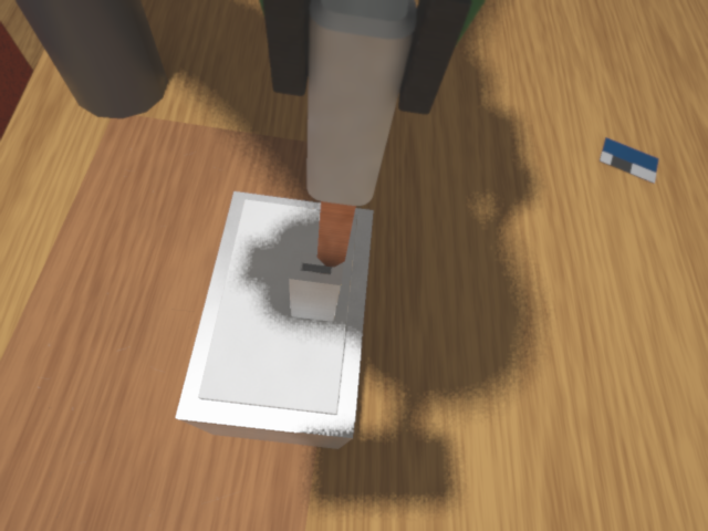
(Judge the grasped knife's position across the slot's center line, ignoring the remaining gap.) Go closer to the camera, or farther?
Closer.

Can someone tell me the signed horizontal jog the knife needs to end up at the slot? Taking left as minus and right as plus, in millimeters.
-5.3 mm

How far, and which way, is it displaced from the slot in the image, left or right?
5.3 mm right

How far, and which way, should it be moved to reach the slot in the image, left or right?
5.3 mm left
